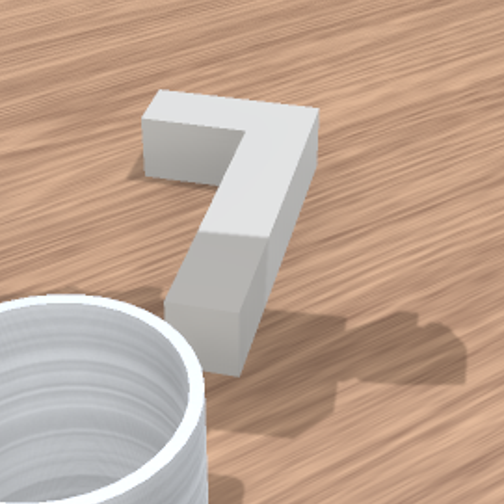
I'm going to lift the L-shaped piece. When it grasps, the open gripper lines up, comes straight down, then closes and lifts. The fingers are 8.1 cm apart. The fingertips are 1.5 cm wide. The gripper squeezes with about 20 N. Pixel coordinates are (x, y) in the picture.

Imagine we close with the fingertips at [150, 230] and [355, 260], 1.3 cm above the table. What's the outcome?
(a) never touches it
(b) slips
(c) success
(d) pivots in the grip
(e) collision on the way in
c
